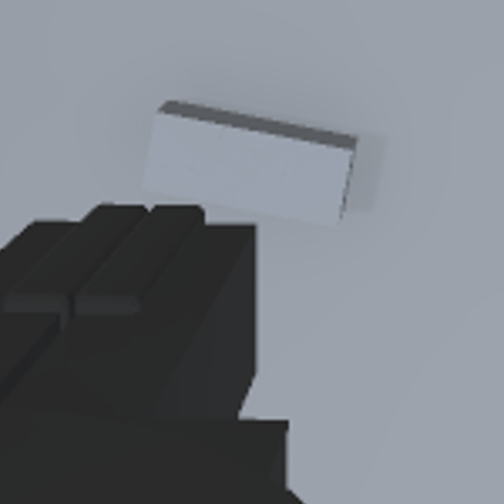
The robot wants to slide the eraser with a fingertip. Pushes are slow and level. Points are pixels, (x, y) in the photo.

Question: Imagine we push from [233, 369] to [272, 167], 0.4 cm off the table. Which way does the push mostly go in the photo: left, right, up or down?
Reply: up

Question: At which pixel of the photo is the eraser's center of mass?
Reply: [251, 162]

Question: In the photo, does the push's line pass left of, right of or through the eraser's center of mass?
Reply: Right of it

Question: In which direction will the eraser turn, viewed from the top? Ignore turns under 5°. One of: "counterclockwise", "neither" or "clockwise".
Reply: counterclockwise
